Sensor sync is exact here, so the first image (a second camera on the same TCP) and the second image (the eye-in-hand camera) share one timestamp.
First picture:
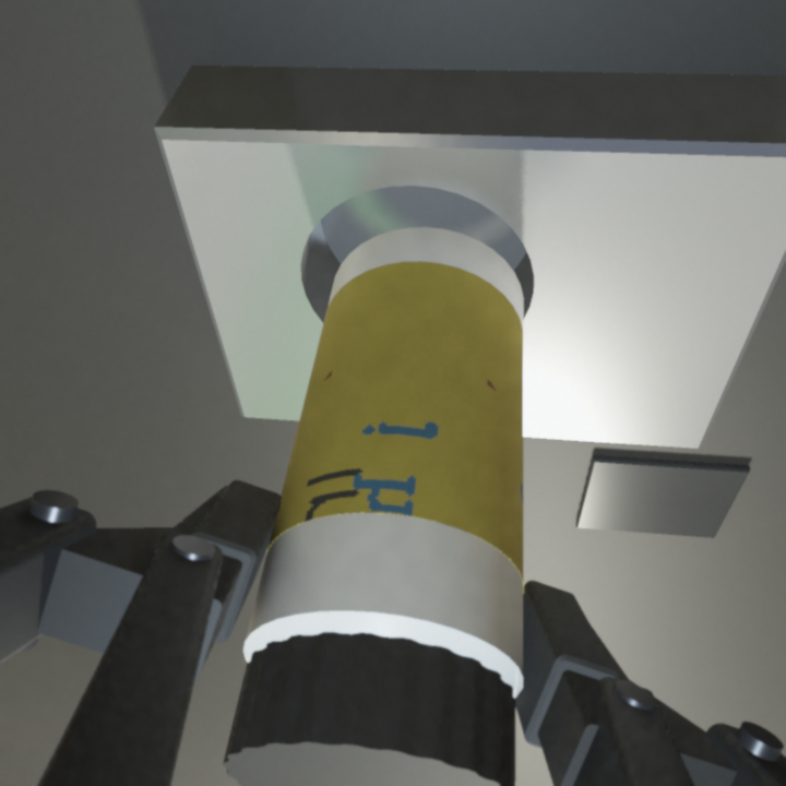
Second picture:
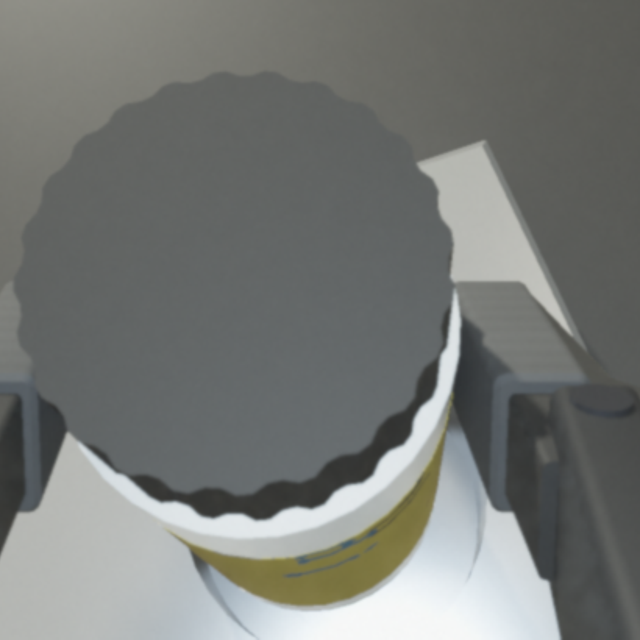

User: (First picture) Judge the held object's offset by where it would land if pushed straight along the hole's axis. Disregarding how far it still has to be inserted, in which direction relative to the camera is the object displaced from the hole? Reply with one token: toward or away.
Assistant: away
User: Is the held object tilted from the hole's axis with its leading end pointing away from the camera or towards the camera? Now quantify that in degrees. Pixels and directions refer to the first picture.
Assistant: 0°
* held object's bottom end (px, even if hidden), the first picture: (427, 298)
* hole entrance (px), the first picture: (415, 286)
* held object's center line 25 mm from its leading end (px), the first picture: (415, 395)
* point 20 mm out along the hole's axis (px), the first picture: (404, 361)
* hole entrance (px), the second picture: (331, 488)
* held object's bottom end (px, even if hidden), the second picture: (310, 475)
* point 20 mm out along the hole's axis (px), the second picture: (324, 460)
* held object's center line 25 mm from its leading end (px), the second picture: (296, 437)
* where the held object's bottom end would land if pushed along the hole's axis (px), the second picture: (310, 475)
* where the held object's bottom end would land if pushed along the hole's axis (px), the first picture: (427, 297)
